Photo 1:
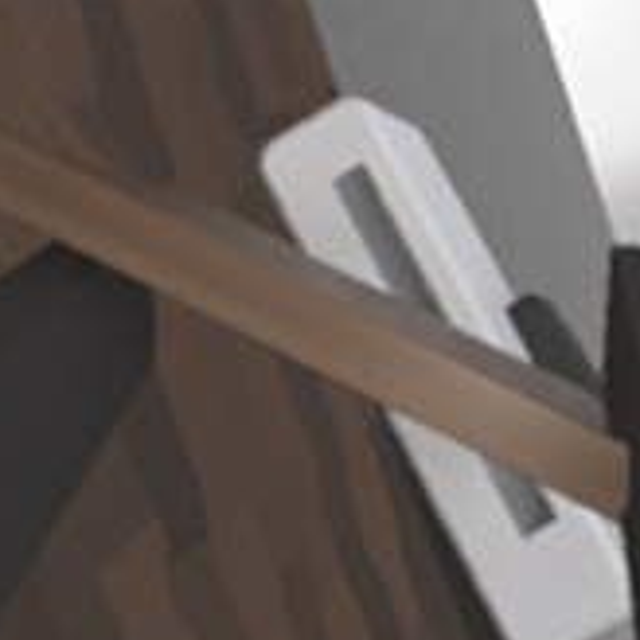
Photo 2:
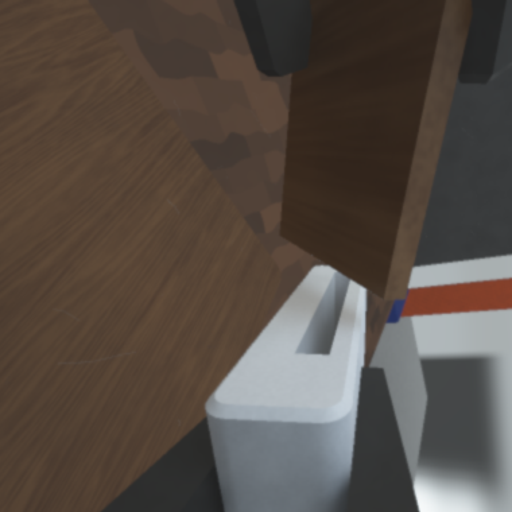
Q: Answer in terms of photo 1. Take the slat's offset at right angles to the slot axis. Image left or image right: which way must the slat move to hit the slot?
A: Image right

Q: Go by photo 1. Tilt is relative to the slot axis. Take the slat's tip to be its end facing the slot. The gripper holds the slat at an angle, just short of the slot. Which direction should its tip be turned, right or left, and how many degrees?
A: Right, 7 degrees

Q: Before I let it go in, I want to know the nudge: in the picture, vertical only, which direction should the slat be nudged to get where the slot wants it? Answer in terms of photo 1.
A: Down

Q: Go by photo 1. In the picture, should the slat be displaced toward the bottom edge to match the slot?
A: Yes

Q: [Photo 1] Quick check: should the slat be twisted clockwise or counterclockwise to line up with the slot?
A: clockwise

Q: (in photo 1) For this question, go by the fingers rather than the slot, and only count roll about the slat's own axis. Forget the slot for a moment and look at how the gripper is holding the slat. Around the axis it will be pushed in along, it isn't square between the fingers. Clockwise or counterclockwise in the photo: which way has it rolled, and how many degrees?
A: clockwise, 24 degrees

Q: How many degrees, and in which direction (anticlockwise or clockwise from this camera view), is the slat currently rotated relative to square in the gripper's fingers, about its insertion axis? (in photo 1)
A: 24°, clockwise

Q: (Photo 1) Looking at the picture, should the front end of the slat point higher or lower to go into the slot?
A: higher

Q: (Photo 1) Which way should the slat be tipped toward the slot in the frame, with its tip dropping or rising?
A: rising

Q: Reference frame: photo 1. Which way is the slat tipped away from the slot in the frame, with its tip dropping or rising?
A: dropping
